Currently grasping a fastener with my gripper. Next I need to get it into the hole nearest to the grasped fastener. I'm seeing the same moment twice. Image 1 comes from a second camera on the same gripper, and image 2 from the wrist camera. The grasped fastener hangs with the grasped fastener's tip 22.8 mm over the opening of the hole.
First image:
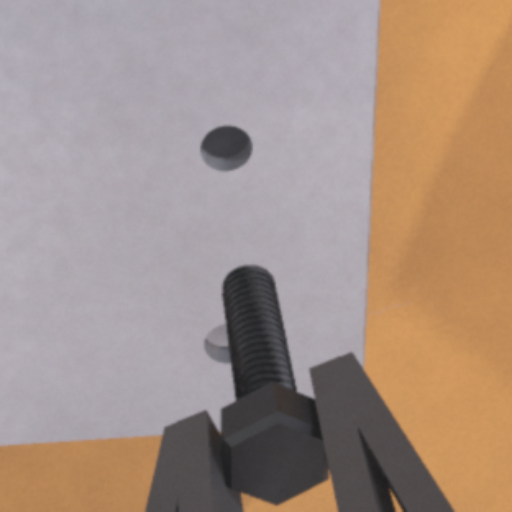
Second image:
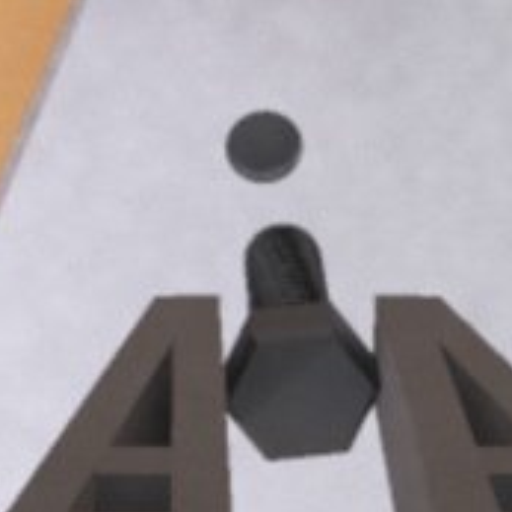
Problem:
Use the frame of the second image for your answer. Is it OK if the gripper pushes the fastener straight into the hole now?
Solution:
Yes. It's lined up and straight, so push it straight in.
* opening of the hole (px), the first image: [226, 148]
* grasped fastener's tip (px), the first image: [248, 285]
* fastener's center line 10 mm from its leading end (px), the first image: [261, 365]
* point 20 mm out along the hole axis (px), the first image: [245, 263]
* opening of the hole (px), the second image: [264, 147]
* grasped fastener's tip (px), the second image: [282, 257]
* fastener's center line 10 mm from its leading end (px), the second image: [291, 321]
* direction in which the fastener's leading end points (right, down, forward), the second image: [0.00, -0.33, 0.94]
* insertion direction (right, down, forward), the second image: [0.00, -0.33, 0.94]
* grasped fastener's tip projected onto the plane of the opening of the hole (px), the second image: [267, 143]
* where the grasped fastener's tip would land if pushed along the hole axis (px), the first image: [225, 151]
